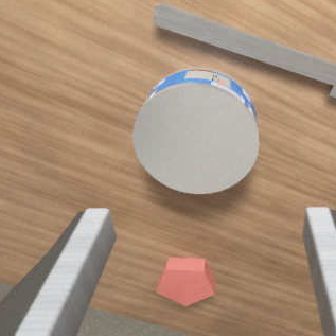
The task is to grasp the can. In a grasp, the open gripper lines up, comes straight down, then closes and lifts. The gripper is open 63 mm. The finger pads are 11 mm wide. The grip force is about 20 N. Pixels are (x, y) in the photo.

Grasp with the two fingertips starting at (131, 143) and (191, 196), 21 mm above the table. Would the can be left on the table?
Yes
